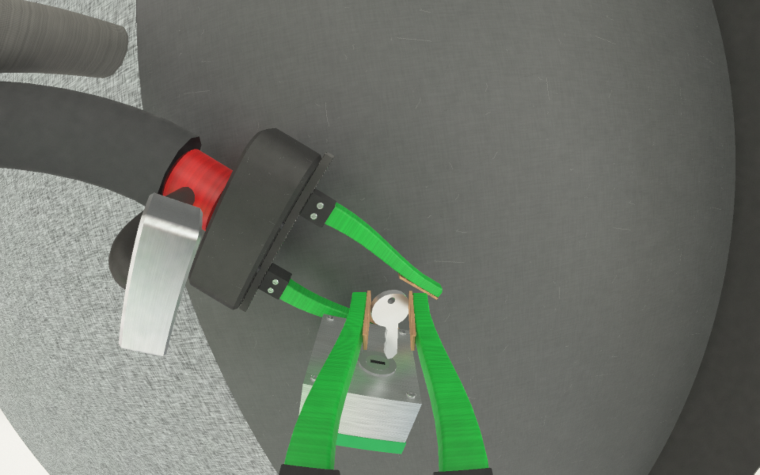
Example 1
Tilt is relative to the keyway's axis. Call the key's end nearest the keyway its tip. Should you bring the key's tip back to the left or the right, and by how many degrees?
The left, 11°

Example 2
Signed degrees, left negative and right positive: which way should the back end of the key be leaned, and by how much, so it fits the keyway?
+11°

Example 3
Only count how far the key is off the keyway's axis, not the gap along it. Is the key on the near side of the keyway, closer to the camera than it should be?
Yes

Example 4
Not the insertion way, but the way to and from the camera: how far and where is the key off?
1.7 mm too close to the camera

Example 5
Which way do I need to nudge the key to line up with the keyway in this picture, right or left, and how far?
Left, 5.5 mm

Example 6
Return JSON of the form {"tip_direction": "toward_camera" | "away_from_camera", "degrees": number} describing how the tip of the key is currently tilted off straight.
{"tip_direction": "away_from_camera", "degrees": 12}
